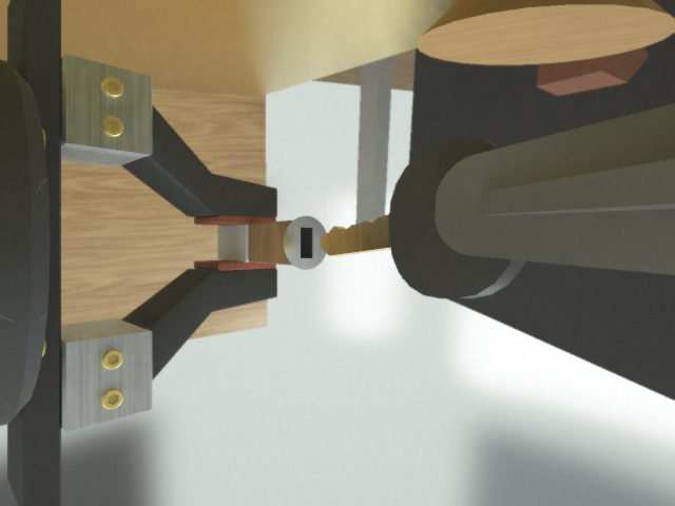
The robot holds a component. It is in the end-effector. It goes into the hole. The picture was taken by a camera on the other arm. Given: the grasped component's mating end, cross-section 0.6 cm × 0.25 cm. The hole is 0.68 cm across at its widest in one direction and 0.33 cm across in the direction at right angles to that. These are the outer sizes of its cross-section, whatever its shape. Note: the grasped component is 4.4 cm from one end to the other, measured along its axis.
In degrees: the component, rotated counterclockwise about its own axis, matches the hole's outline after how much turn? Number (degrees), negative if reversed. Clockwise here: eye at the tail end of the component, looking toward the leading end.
4
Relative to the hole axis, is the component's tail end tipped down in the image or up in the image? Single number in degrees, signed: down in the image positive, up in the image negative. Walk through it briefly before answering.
Leading end at (324, 243)
20 mm back along its center line: (393, 230)
If it were straight, that would be at (393, 243)
The difference has a component of 12.2 px up in the image
At about 5.76 px/mm, that's 12.2 / 5.76 = 2.1 mm
Its tail end leans asin(2.1 / 20) = 6° that way, so its leading end points down in the image
Final answer: -6
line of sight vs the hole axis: 34°
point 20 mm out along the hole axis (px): (367, 242)
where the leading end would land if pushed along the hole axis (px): (306, 243)
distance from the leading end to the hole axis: 0.1 mm
